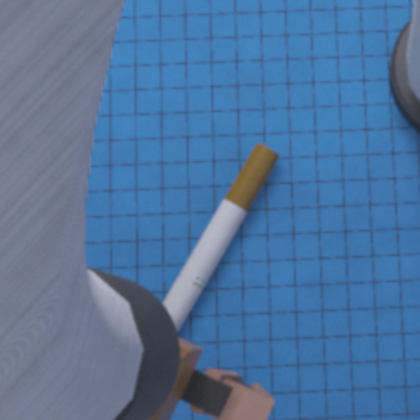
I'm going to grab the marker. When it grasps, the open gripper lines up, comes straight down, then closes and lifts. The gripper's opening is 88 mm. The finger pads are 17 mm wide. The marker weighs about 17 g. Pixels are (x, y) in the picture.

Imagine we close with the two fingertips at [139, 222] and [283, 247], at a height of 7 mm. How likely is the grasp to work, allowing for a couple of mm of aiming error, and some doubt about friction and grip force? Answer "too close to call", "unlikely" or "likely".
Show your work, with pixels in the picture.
Way in: clear.
The fingers overlap it by 10 mm from their tips.
Width at the pads: 20 mm
Once gripped, the pads press on it head-on.
Weight: about 17 g
Center of mass: [210, 248], 9 mm horizontally from the middle of where it's gripped
The pads can hold that.
Answer: likely
